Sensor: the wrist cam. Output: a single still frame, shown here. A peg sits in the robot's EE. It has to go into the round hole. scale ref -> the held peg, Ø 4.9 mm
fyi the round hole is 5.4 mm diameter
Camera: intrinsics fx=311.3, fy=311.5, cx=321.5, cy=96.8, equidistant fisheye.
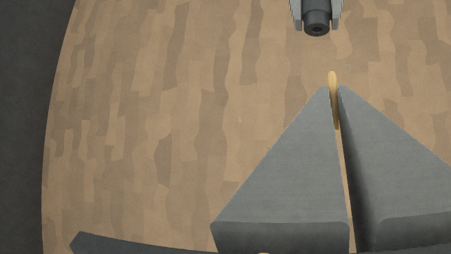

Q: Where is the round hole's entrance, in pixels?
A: (316, 30)

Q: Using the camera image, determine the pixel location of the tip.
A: (331, 72)

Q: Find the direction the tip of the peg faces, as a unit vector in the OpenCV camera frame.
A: [-0.03, -0.94, 0.35]

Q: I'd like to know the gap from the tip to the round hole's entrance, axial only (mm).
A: 24.8 mm

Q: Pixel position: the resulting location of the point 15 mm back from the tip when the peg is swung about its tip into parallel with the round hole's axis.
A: (333, 99)

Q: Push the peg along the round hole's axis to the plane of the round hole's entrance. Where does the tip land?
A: (329, 31)

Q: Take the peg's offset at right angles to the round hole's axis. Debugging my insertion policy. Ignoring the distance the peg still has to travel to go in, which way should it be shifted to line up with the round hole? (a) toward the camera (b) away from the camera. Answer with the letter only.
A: a

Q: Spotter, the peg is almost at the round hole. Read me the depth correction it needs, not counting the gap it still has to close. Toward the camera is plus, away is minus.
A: +2.1 mm

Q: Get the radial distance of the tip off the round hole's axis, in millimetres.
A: 7.2 mm
